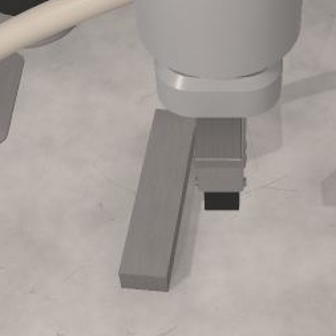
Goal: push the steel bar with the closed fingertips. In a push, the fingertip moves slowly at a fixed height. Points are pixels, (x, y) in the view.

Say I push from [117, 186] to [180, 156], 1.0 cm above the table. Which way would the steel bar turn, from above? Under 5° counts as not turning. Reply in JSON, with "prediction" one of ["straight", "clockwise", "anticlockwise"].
{"prediction": "clockwise"}
